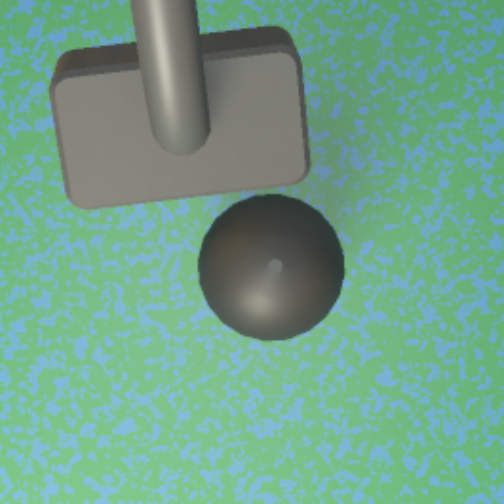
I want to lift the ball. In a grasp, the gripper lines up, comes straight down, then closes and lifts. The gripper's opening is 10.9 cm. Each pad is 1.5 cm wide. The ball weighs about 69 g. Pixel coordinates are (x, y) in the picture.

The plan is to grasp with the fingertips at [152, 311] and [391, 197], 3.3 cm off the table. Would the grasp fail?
No
